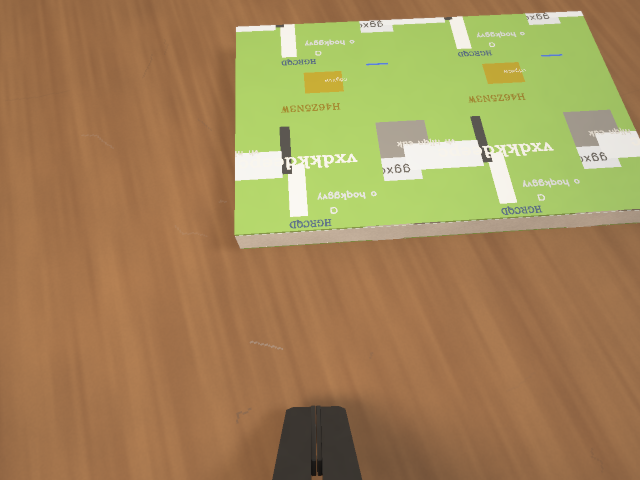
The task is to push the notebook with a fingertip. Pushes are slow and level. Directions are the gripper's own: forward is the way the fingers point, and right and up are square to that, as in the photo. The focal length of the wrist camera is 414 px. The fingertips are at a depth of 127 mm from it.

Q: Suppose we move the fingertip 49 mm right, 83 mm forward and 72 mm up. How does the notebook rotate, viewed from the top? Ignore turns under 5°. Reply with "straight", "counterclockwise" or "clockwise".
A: straight
